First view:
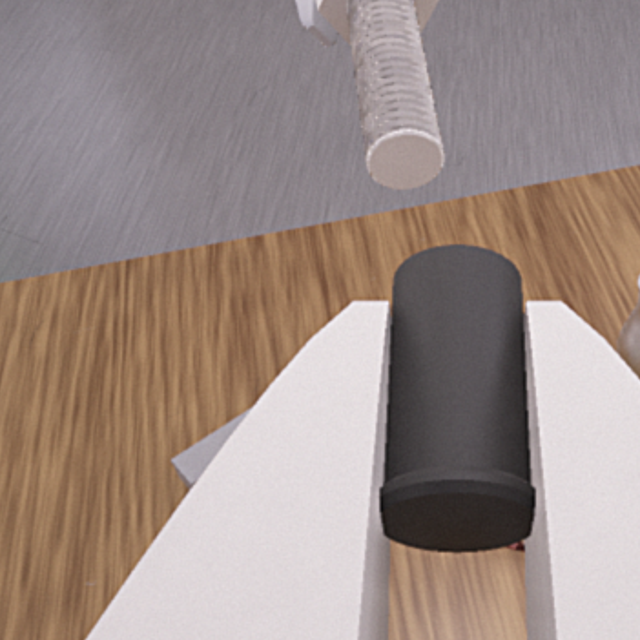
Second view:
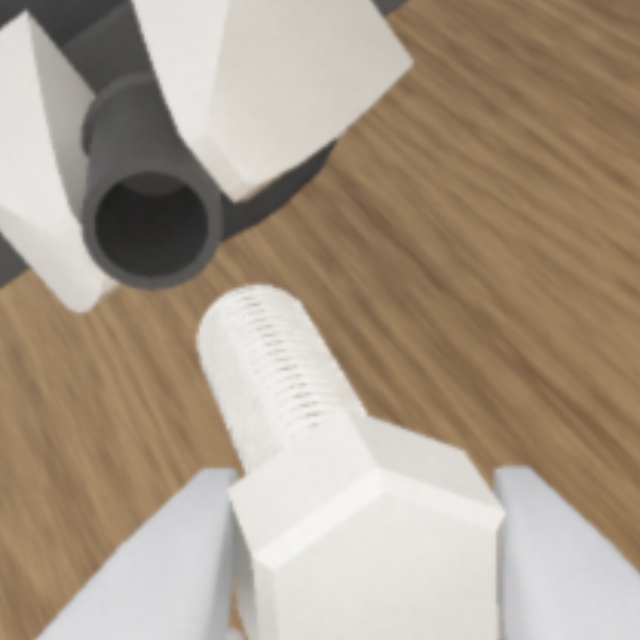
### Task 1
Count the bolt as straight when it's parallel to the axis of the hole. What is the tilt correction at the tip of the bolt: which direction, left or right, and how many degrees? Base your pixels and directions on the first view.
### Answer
Left, 8.2°
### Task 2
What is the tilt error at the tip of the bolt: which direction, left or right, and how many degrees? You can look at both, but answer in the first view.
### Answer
Right, 8.2°
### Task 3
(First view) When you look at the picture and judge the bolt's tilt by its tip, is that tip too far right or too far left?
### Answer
The tip is too far right.
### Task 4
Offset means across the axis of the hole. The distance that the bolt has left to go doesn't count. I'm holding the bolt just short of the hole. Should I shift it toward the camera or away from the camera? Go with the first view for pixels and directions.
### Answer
I should shift it toward the camera.
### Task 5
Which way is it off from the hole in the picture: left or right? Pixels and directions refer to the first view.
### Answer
Left
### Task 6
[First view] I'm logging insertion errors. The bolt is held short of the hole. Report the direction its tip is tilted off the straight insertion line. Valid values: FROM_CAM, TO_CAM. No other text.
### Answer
TO_CAM
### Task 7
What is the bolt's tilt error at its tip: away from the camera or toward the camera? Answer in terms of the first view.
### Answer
The tip is off by 3.1° toward the camera.
